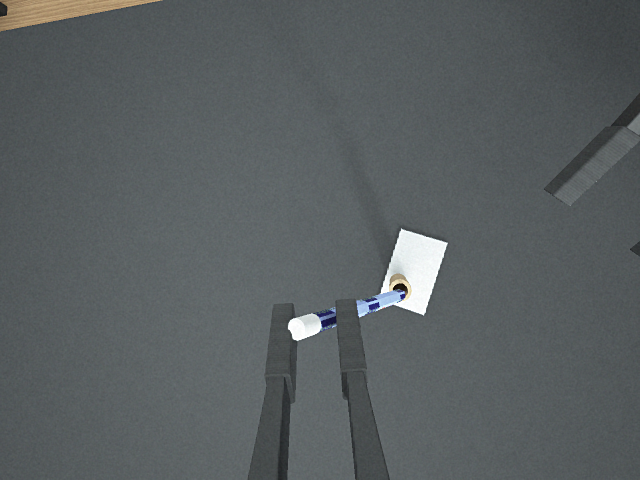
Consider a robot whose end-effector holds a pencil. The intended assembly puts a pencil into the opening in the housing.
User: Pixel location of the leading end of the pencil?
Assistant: (407, 292)
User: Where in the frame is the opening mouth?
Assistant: (400, 290)
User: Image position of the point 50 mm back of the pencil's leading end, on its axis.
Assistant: (381, 301)
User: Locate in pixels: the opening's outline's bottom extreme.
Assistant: (400, 297)
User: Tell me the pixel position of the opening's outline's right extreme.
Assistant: (407, 290)
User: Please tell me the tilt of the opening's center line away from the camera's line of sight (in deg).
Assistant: 6 deg
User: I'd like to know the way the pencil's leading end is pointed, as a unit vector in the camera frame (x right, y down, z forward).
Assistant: [0.55, 0.02, 0.84]
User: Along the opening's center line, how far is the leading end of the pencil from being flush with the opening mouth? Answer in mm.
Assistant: Can't tell exactly from nearly end-on: about 0 to 16 mm. A side view would help.
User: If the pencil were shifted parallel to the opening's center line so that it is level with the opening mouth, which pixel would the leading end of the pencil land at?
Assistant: (407, 292)
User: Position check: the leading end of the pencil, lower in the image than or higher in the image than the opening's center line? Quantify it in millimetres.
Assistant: lower, 1.5 mm
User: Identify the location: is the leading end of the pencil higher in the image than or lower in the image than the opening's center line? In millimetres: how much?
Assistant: lower, 1.5 mm
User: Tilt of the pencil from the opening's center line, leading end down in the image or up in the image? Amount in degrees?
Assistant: up, 1 deg
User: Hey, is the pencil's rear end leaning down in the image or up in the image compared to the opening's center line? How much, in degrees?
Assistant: down, 1 deg
